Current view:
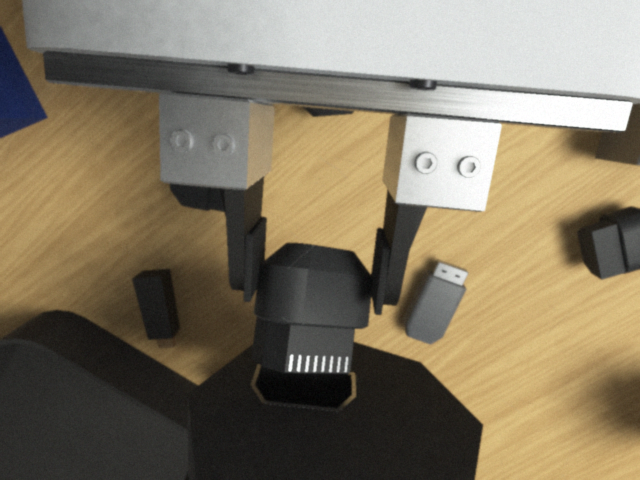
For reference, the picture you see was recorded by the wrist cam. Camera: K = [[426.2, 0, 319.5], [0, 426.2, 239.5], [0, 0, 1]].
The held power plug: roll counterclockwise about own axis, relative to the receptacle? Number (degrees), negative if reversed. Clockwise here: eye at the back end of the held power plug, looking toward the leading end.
27

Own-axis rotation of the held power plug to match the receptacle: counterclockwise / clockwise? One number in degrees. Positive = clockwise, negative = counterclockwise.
27

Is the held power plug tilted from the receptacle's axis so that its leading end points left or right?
Left

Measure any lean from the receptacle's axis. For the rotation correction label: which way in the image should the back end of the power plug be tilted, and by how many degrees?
Left, 2°

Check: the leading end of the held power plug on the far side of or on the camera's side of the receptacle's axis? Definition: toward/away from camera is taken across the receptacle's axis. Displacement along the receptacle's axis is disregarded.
Camera's side

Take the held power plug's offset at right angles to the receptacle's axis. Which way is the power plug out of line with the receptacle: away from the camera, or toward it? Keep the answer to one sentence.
It is out of line toward the camera.

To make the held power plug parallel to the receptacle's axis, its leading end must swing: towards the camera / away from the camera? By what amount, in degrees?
Away, 21 degrees

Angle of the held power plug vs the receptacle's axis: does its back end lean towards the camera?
No

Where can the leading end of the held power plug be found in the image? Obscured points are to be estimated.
(306, 366)

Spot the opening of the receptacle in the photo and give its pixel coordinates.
(303, 386)

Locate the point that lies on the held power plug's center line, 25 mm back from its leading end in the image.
(318, 265)

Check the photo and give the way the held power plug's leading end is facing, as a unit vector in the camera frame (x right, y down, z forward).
[-0.12, 0.99, -0.09]

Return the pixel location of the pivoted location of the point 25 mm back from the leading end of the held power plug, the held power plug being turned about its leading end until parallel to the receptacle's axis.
(314, 271)

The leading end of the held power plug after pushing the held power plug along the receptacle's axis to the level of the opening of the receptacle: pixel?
(303, 391)
